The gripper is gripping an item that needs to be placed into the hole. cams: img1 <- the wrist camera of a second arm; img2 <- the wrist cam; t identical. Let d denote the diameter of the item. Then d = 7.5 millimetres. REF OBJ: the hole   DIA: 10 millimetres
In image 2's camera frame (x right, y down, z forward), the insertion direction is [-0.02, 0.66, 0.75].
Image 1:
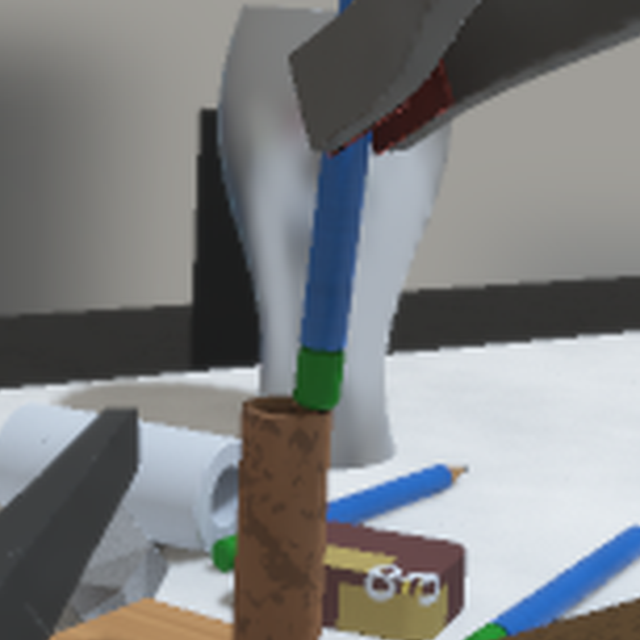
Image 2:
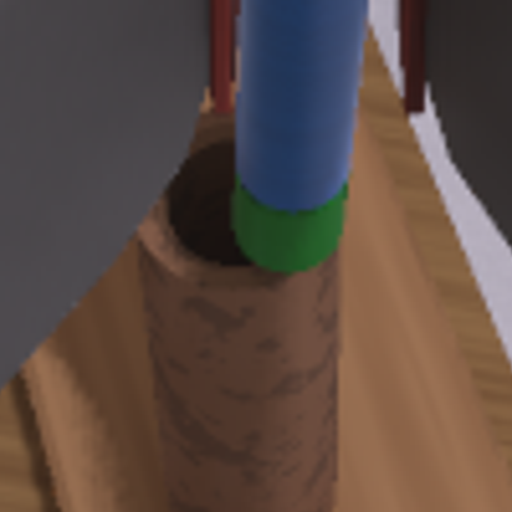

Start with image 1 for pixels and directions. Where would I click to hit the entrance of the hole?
[287, 406]

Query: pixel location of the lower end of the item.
[315, 405]

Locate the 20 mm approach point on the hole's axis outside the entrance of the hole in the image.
[293, 283]

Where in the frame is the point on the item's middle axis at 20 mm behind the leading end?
[329, 284]

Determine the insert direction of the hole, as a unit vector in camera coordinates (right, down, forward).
[-0.06, 0.99, 0.13]

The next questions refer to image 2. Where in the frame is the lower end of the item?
[288, 227]

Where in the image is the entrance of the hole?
[237, 194]

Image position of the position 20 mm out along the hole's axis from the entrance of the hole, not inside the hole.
[229, 31]

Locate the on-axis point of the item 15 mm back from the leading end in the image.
[295, 122]

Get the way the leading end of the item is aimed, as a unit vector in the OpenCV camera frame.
[-0.06, 0.62, 0.79]

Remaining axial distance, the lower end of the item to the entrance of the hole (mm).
0 mm

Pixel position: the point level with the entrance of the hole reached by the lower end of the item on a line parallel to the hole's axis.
[288, 230]

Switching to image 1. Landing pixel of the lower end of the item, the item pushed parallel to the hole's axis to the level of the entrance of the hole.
[315, 407]

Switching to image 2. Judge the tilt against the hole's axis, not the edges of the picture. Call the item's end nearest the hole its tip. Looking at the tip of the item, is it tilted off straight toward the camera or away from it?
Away

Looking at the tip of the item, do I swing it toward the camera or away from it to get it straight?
Toward

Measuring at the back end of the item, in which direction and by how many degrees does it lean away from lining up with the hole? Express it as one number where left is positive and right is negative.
-2°

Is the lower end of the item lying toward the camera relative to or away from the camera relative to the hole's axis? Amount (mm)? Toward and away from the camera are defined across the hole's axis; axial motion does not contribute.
Toward, 3 mm
